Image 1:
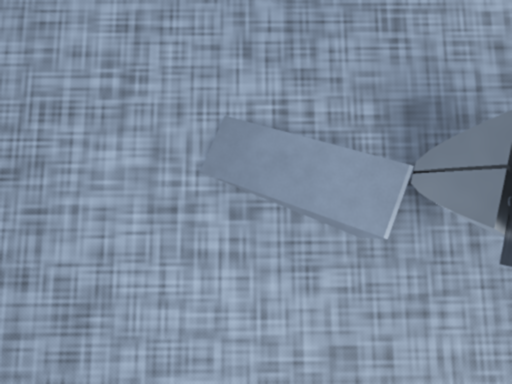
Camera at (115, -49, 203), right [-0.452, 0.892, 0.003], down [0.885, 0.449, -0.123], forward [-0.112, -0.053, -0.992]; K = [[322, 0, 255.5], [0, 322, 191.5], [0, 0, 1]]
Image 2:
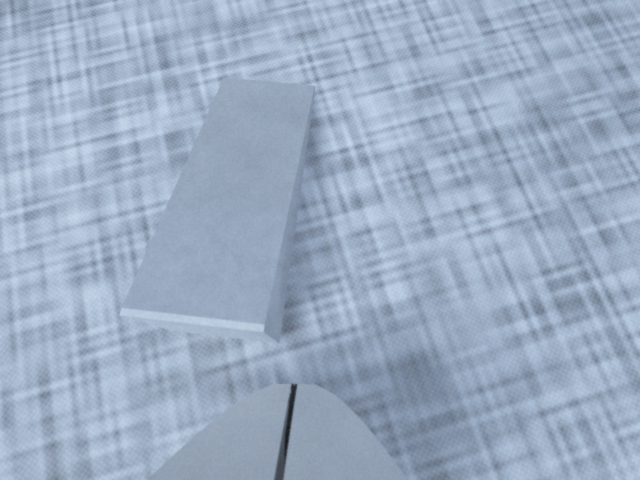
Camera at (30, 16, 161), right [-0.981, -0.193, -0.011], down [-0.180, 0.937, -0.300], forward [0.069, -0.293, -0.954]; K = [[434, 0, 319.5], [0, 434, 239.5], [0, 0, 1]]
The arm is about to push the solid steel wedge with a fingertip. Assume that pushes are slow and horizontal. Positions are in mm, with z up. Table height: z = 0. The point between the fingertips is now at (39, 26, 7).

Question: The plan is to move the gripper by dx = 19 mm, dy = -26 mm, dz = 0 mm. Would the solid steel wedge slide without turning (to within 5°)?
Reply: Yes
